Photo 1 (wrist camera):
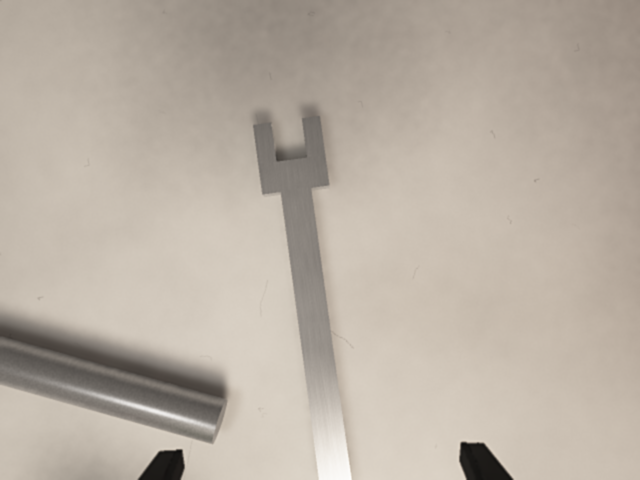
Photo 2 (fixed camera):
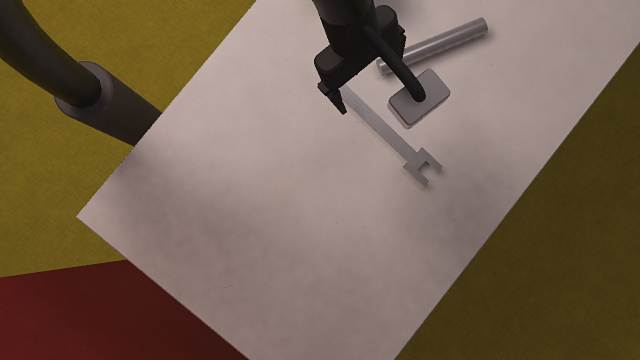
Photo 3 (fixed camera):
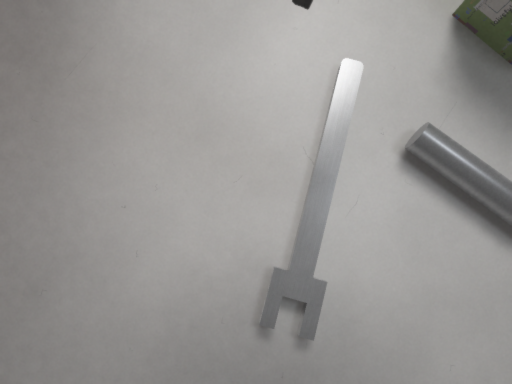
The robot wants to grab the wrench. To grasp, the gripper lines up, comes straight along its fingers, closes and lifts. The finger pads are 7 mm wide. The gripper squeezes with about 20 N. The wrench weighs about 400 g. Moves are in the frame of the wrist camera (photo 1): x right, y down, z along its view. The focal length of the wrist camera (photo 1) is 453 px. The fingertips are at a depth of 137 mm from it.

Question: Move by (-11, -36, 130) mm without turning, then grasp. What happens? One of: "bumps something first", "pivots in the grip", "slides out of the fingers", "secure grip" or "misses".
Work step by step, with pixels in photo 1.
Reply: Open fingertips: (231, 291) and (372, 287)
Their height above the table: 14 mm
Way in: clear.
Between the pads: nothing. They close 2 mm short of it.
Answer: misses
